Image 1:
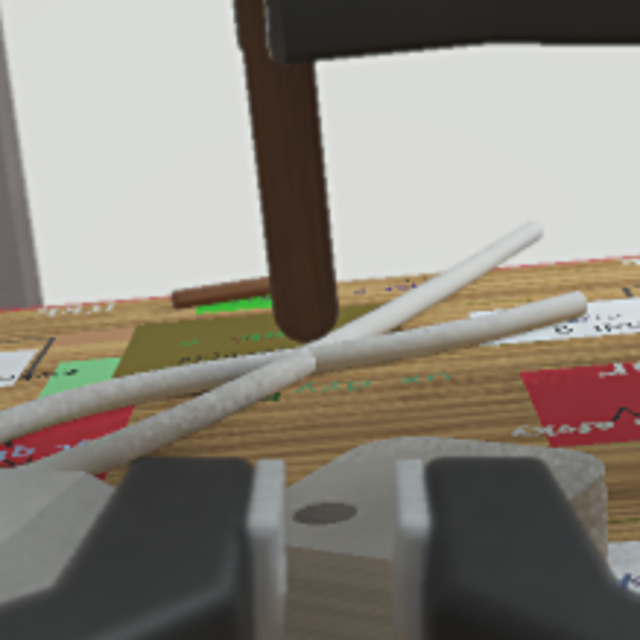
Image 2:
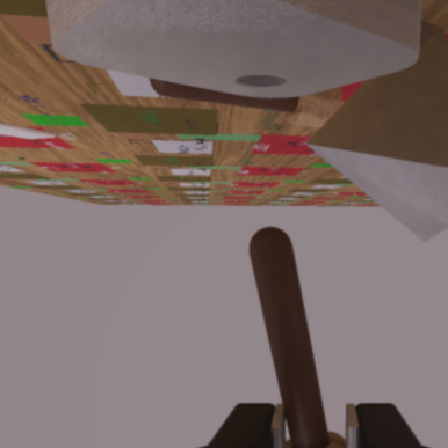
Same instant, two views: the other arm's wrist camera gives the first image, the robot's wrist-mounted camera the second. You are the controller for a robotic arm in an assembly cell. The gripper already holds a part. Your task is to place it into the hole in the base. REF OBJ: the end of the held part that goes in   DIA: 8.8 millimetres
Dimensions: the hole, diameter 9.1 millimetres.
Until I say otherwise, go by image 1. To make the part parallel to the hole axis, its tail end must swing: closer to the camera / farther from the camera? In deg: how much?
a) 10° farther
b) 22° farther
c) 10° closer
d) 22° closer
a

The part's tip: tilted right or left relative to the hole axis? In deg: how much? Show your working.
Tip at (309, 339)
30 mm back along its center line: (285, 120)
If it were straight, that would be at (287, 112)
The difference has a component of 2.3 px left
At about 7.95 px/mm, that's 2.3 / 7.95 = 0.3 mm
Its tail end leans asin(0.3 / 30) = 1° that way, so its tip points right
So: Right, 1°
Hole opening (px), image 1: (325, 512)
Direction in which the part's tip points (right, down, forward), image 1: [0.08, 0.87, 0.48]
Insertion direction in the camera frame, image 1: [0.09, 0.95, 0.31]
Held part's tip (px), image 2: (266, 227)
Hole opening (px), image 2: (261, 82)
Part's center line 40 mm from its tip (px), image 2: (304, 413)
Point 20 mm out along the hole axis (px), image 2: (265, 201)
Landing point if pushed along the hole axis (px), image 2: (261, 82)
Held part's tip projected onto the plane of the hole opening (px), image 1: (325, 512)
